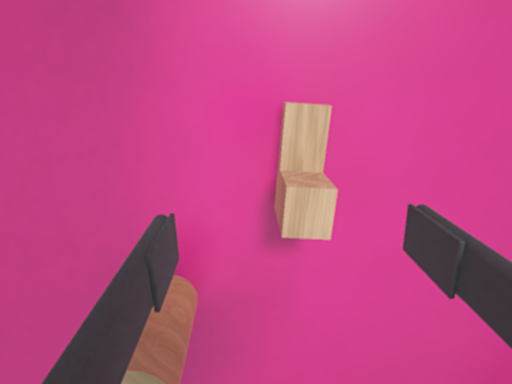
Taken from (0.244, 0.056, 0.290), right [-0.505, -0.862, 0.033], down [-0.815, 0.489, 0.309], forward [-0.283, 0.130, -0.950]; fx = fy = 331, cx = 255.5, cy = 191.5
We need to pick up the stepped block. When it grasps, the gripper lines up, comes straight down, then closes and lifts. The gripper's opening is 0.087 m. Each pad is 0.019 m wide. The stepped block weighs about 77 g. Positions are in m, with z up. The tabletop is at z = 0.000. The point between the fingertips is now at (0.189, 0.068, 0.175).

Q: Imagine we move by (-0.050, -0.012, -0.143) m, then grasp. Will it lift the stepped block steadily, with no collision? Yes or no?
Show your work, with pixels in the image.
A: Open fingertips: (257, 201) and (362, 197)
Their height above the table: 0.032 m
Way in: clear.
The fingers overlap it by 0.032 m from their tips.
Width at the pads: 0.037 m
Once gripped, the pads press on it head-on.
Weight: about 77 g
Center of mass: (302, 183), 0.012 m horizontally from the middle of where it's gripped
The pads can hold that.
Answer: Yes

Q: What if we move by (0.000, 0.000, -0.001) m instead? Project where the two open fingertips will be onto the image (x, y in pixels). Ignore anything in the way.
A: (177, 234) and (402, 225)

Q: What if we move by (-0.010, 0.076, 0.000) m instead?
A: (39, 340) and (248, 330)
